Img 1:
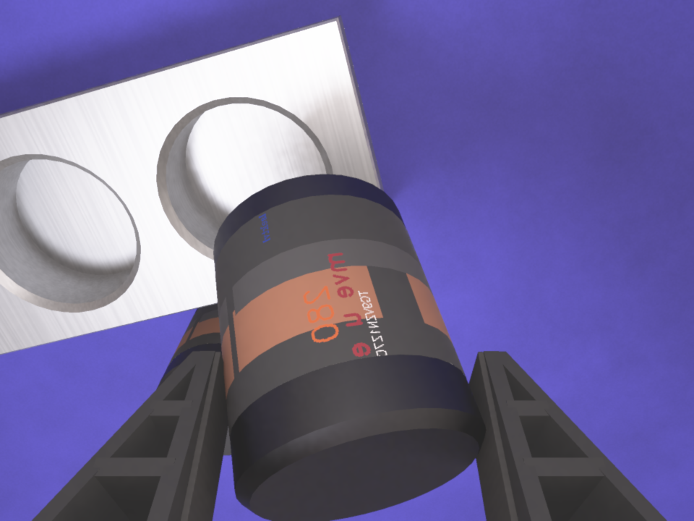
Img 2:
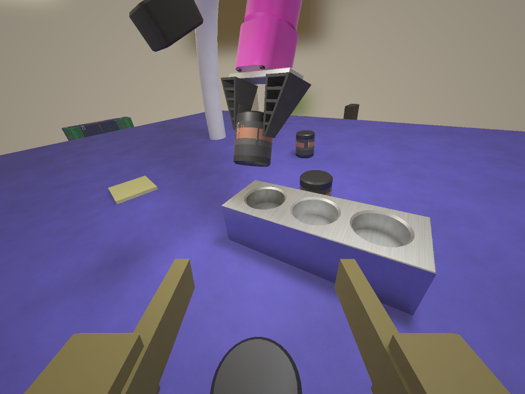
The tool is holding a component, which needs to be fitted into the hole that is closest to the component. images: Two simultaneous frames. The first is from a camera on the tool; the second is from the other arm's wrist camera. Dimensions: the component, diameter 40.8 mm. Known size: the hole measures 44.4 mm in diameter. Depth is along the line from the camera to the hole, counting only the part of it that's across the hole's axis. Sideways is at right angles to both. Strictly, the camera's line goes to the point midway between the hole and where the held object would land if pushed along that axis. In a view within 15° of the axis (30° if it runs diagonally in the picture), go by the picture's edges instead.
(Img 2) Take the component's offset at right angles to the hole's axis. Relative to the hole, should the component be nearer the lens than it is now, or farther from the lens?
Nearer

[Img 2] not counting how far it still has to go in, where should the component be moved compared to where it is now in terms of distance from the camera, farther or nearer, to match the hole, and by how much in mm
nearer, 15.6 mm

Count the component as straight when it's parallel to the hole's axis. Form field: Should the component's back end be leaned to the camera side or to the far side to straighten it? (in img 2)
The back end should be leaned 26° to the camera side.

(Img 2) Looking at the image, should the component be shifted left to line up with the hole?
No

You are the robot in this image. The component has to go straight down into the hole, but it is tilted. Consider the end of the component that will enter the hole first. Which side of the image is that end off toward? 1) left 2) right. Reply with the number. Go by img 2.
1
